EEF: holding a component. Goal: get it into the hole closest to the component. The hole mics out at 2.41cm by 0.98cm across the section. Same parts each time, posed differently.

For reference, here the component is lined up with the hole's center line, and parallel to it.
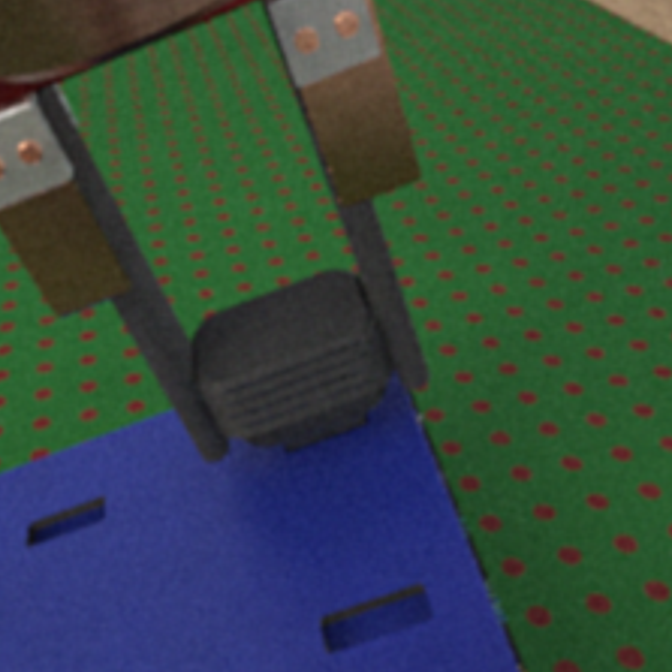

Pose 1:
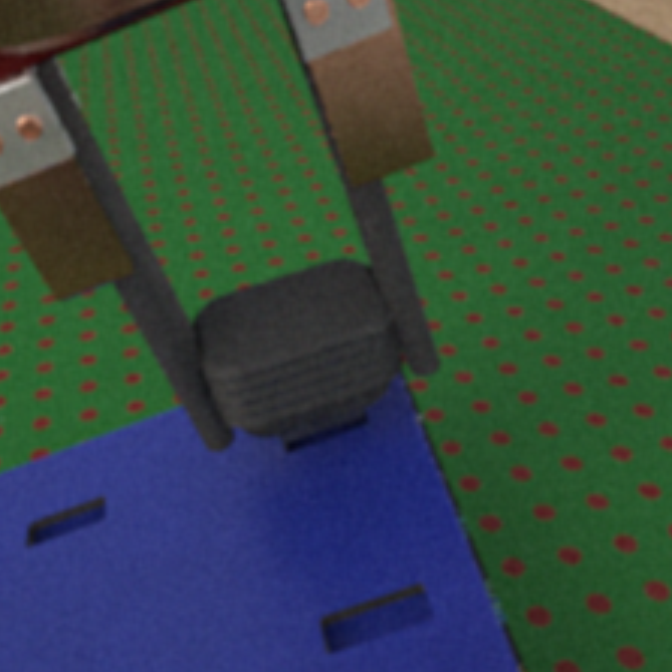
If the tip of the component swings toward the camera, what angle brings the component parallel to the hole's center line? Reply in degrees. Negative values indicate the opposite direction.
3

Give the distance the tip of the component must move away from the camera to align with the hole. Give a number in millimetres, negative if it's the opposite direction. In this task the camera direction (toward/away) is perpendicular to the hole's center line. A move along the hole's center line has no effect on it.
2.3

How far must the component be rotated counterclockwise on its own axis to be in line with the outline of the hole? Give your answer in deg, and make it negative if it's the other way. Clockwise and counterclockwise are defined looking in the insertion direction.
-4

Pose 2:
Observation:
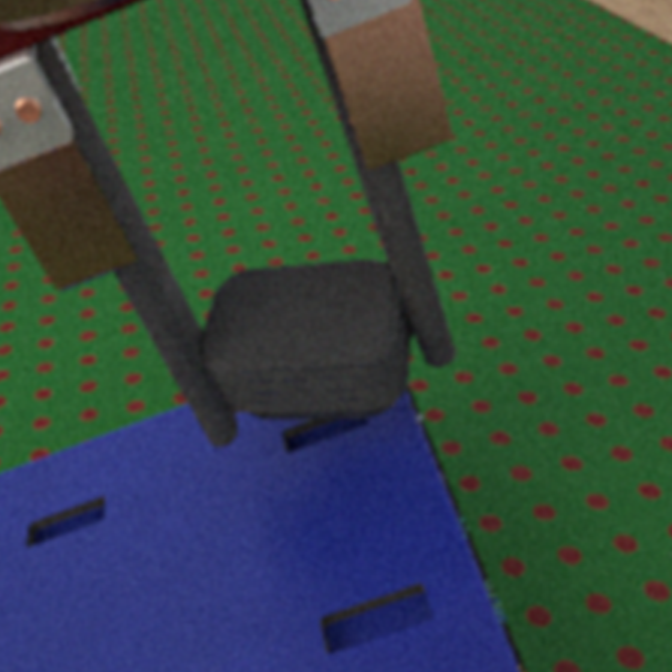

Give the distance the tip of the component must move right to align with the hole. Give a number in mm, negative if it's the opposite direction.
-4.6

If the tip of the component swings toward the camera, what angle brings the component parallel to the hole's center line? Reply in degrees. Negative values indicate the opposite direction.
10

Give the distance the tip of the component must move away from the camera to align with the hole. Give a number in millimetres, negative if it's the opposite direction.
4.5

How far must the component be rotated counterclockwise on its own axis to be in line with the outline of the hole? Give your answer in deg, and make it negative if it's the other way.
20

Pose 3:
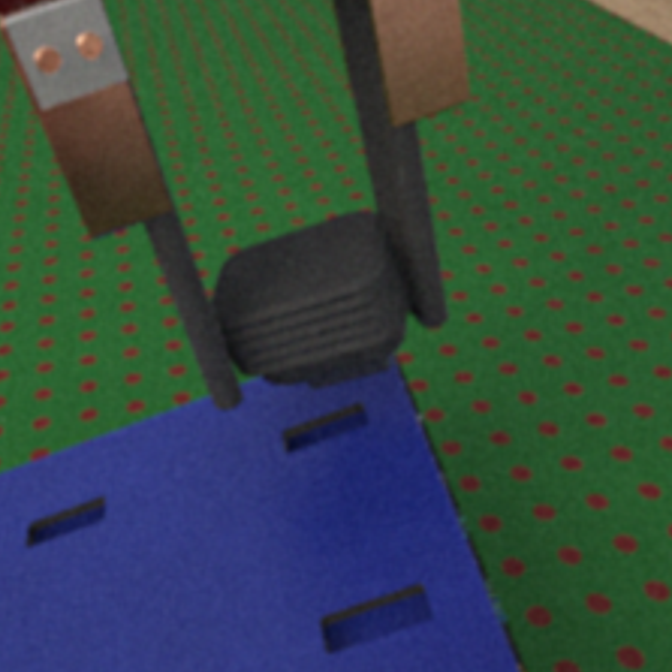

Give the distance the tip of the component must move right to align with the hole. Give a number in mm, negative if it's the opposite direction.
-12.7

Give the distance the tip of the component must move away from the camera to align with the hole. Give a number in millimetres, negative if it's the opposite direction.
-4.0

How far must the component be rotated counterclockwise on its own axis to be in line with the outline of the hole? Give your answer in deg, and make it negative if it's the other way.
15

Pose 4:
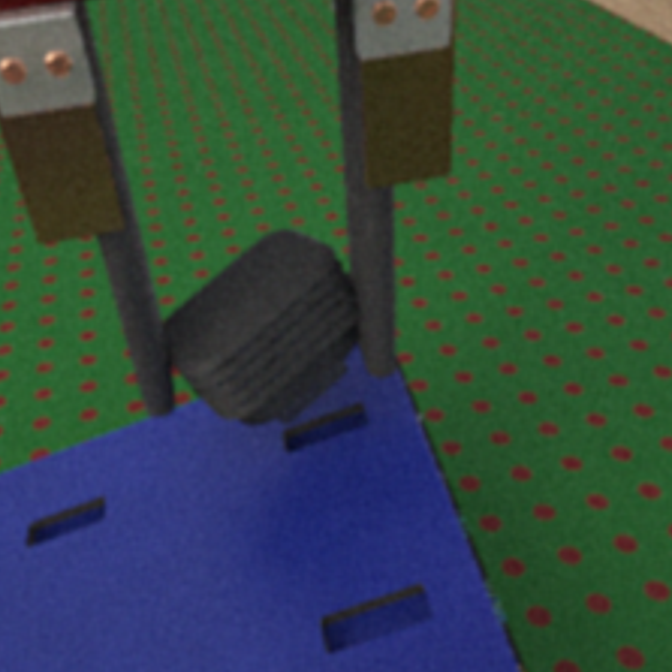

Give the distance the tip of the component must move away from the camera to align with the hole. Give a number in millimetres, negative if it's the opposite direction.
-3.4

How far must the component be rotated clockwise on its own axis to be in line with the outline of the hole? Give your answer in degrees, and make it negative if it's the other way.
23
